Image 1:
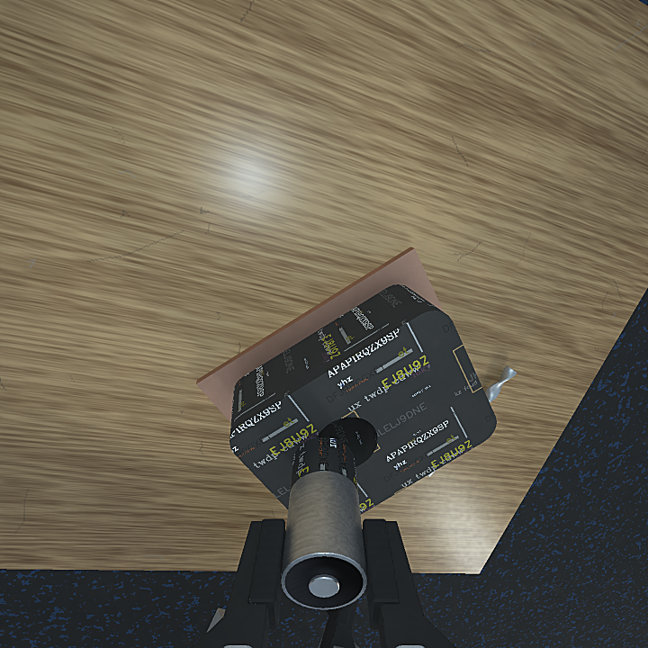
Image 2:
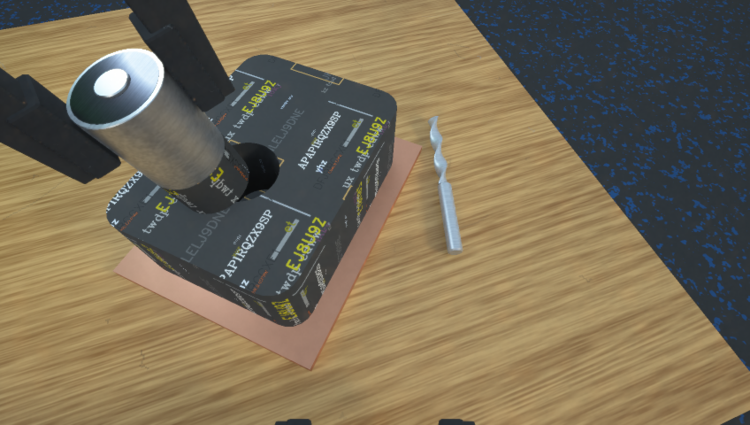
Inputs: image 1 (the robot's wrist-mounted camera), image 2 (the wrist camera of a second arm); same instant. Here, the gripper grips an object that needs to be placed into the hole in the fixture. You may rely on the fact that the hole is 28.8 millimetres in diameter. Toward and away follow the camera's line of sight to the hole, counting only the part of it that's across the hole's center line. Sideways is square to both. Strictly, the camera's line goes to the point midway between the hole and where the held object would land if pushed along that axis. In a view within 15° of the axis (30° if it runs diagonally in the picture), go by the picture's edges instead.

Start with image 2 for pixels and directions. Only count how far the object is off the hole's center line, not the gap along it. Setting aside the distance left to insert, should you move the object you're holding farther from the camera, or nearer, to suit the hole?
Farther
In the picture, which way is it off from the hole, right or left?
left
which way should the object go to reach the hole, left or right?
right
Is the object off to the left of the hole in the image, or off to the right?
It's off to the left.
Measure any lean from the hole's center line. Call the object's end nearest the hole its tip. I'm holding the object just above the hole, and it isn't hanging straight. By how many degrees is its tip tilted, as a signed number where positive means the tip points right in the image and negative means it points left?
11°
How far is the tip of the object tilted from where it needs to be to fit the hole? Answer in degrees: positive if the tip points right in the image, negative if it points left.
+11°
